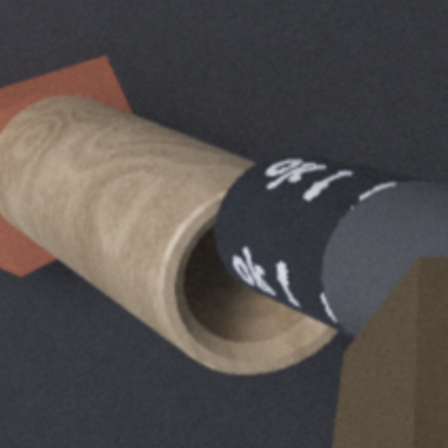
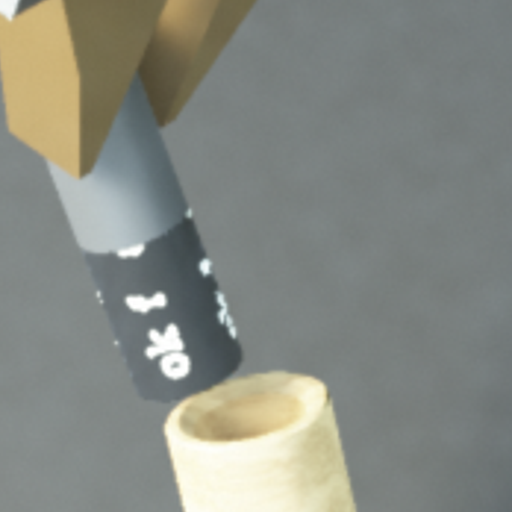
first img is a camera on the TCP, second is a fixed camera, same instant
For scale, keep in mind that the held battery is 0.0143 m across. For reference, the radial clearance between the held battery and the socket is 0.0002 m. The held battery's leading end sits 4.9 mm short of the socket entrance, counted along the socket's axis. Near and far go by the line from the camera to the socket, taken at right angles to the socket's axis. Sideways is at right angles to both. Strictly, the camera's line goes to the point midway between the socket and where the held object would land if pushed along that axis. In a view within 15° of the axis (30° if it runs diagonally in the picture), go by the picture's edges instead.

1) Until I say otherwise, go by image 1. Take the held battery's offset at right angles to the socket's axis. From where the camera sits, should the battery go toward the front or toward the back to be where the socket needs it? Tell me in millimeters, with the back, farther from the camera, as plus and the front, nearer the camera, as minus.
+3.8 mm

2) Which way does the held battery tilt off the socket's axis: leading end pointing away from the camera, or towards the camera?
Away

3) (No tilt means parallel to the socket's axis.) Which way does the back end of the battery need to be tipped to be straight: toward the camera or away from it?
The back end needs to be tipped away from the camera.

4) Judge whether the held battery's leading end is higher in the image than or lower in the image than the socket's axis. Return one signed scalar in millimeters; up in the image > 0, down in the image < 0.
5.8

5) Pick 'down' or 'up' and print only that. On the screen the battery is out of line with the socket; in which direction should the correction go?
down
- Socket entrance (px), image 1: x=263, y=279
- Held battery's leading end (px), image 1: x=289, y=225
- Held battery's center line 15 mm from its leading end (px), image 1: x=369, y=252
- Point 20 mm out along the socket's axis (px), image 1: x=378, y=343
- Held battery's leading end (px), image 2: x=190, y=374
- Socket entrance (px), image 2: x=247, y=409
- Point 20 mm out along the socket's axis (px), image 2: x=214, y=268
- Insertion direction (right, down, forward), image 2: [0.13, 0.89, 0.44]
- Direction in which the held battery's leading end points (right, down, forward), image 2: [0.24, 0.86, 0.46]
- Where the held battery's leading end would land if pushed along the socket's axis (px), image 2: x=198, y=407
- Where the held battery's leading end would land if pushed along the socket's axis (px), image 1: x=263, y=213
